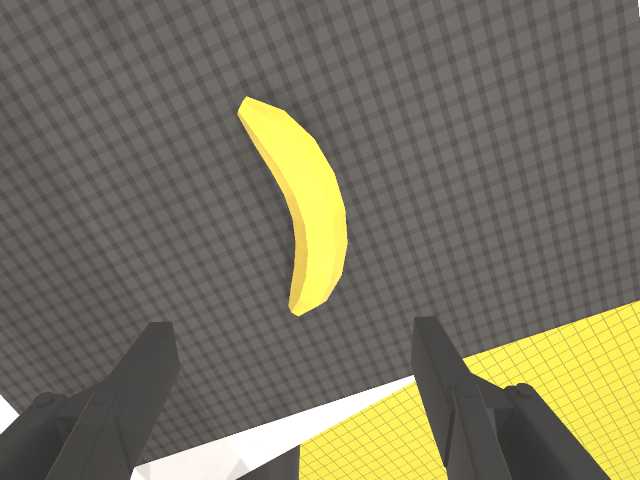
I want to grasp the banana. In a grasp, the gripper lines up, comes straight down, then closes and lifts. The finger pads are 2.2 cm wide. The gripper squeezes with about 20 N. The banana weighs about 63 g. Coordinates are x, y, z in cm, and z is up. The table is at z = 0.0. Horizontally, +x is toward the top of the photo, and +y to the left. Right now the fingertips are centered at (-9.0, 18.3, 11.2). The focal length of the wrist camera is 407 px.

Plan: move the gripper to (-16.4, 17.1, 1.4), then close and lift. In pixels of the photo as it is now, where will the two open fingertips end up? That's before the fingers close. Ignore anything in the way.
(257, 346) and (388, 344)

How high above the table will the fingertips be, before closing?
1.4 cm

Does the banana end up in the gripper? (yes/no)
no

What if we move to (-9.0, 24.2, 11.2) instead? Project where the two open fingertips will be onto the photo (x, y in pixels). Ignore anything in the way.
(14, 347) and (250, 342)

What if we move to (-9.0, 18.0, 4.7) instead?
(223, 266) and (390, 263)

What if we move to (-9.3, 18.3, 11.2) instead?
(177, 354) and (411, 349)

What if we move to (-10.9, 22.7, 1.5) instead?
(159, 271) and (301, 269)

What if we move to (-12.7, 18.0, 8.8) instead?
(211, 379) and (399, 375)

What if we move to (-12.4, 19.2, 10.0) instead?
(174, 395) and (377, 391)

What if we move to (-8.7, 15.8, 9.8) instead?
(249, 317) and (467, 313)
